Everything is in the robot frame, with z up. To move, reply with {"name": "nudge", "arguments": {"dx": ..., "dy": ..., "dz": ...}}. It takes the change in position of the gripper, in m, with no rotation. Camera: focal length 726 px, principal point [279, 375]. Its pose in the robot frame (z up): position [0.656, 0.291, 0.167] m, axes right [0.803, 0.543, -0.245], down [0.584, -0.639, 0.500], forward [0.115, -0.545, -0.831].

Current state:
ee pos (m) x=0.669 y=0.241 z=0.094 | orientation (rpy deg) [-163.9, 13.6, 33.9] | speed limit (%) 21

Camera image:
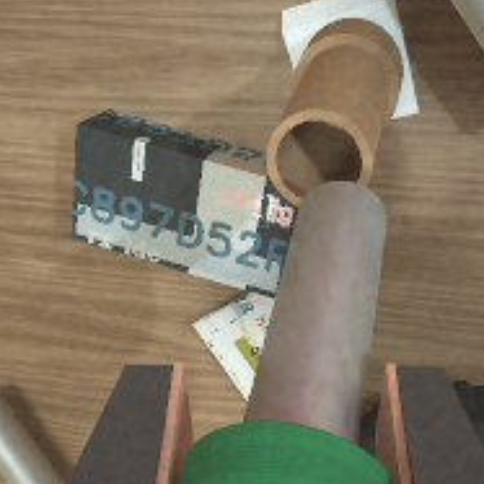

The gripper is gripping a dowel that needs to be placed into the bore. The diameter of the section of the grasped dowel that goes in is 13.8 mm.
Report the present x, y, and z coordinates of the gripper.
x=0.669 y=0.241 z=0.094
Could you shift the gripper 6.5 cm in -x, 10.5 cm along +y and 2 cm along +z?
{"name": "nudge", "arguments": {"dx": -0.065, "dy": 0.105, "dz": 0.020}}
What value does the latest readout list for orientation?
[-163.9, 13.6, 33.9]
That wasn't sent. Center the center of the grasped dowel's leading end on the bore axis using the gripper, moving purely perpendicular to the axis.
{"name": "nudge", "arguments": {"dx": -0.006, "dy": 0.000, "dz": 0.001}}
